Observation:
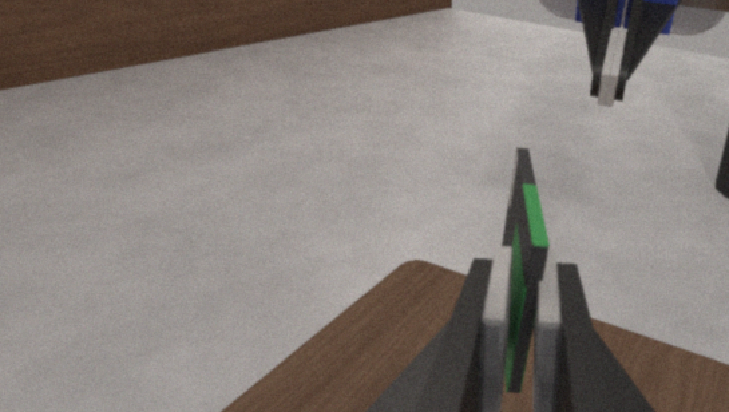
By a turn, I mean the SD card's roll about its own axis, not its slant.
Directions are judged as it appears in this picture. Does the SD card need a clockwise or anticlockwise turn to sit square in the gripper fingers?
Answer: anticlockwise

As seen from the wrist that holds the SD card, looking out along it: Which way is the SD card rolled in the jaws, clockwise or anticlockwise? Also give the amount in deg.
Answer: 6° clockwise
